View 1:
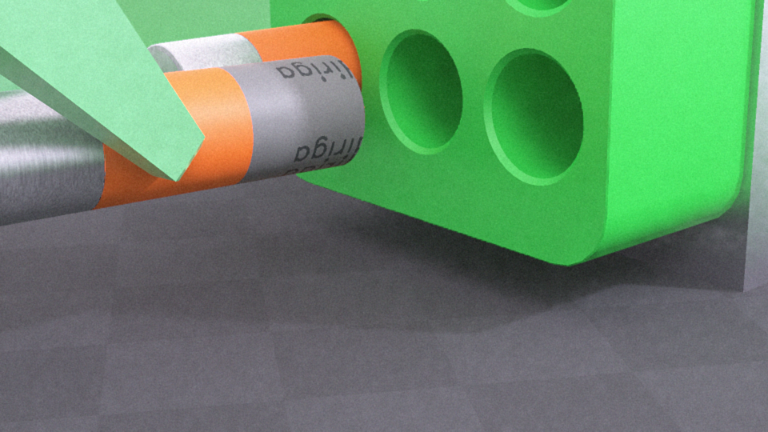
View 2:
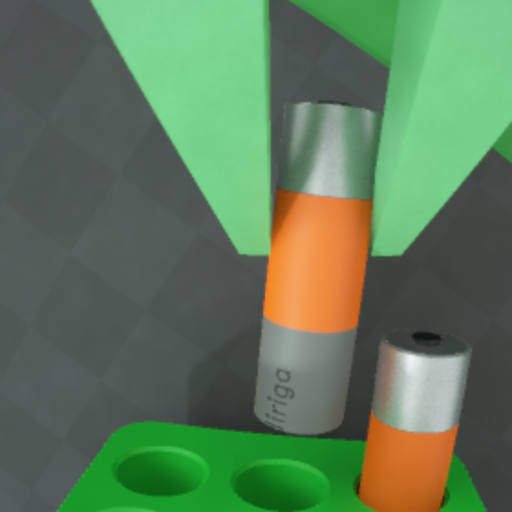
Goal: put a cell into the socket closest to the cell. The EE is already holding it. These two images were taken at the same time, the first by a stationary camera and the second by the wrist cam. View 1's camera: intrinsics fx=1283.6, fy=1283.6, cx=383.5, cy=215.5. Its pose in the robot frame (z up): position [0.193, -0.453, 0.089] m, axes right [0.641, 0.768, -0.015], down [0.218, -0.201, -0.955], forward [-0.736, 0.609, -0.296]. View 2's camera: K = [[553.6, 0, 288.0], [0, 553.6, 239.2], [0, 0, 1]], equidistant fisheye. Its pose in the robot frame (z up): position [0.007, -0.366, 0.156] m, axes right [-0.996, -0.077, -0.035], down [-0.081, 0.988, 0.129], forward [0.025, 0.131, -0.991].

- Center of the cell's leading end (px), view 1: (332, 110)
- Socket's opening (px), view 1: (419, 92)
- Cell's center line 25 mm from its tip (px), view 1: (218, 127)
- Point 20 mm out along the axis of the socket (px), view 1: (338, 107)
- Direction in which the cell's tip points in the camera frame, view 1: [0.79, -0.17, 0.60]
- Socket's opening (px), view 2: (280, 483)
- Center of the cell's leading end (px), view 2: (298, 414)
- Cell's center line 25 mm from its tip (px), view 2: (311, 314)
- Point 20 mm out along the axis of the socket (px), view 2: (286, 412)
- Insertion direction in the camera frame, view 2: [-0.08, 0.99, 0.13]
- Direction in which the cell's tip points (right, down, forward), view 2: [-0.10, 0.98, 0.16]
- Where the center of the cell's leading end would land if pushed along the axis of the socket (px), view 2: (292, 481)
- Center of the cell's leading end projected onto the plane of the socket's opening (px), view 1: (410, 95)

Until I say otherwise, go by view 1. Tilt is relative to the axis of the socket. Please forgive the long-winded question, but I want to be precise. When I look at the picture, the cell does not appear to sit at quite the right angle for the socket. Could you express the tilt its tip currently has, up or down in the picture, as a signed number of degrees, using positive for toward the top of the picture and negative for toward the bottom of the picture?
-2.0°

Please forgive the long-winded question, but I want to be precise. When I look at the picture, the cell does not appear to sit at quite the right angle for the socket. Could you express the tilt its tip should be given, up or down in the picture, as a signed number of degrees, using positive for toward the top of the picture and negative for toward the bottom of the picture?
+2.0°

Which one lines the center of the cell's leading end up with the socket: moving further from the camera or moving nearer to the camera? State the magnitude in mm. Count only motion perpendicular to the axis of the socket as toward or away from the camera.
Nearer, 3.0 mm

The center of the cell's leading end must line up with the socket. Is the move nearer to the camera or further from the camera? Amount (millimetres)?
Nearer, 3.0 mm

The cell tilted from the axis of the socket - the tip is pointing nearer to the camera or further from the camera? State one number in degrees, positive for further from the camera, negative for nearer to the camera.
-1.1

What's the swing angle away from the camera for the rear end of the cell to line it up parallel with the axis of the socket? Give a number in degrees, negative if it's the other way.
-1.1

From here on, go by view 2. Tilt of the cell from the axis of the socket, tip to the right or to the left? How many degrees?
Left, 1.7°

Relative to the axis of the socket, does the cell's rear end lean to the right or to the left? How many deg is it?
Right, 1.7°
